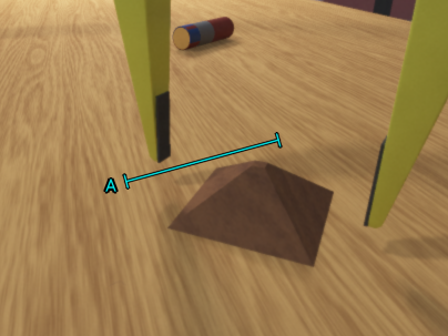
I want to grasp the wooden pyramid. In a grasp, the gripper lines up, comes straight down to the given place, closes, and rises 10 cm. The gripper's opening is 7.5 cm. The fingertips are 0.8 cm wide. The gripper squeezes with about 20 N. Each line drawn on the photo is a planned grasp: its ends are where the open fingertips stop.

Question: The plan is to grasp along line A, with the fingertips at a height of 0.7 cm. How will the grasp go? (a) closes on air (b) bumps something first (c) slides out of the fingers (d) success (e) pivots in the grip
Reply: a
